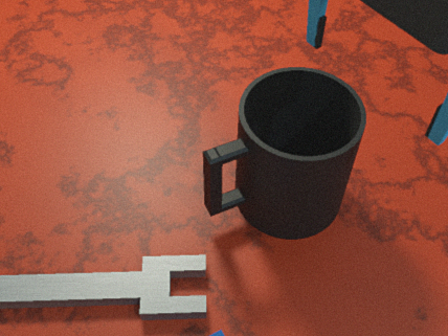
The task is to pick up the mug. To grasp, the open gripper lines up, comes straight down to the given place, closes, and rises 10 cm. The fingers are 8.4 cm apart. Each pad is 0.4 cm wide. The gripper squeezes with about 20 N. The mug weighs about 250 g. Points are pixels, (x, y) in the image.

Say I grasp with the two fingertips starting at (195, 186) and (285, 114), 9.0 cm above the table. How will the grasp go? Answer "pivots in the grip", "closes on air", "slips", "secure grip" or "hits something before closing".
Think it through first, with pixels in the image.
Way in: clear.
The fingers overlap it by 0.7 cm from their tips.
Width at the pads: 0.4 cm
Once gripped, the pads press on it head-on.
Weight: about 250 g
Center of mass: (286, 164), 3.4 cm horizontally from the middle of where it's gripped
The pads can hold that.
Answer: secure grip
